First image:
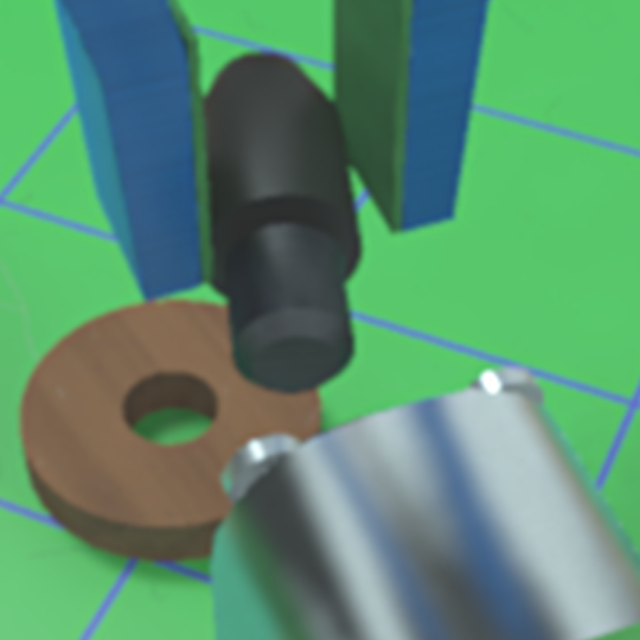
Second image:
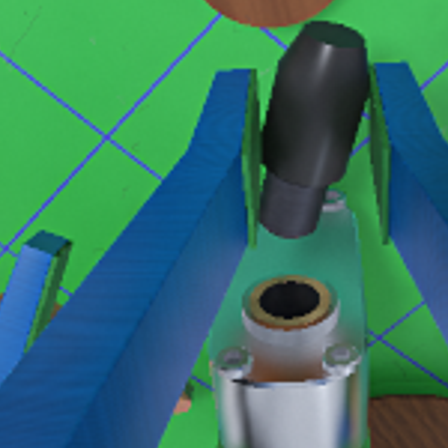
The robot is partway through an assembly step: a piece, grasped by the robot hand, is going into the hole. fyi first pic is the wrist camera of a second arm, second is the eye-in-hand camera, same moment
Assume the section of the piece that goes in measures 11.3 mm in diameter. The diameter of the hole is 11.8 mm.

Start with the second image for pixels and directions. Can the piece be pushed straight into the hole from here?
No. Tilt the piece's back end 15° left, pivoting on its tip. Shift the piece 1.4 mm farther from the camera. Then guide it straight in.
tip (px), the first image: (295, 365)
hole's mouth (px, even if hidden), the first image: (373, 525)
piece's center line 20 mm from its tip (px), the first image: (275, 210)
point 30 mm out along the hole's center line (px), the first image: (251, 289)
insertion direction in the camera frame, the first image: [0.36, 0.69, -0.63]
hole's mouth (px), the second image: (289, 299)
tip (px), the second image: (284, 225)
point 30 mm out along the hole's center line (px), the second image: (281, 164)
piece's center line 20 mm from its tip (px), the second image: (309, 130)
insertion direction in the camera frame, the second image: [0.06, 0.92, 0.39]
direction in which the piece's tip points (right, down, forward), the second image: [-0.20, 0.89, 0.41]
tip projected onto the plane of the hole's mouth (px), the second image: (289, 304)
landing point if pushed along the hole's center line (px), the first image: (373, 515)
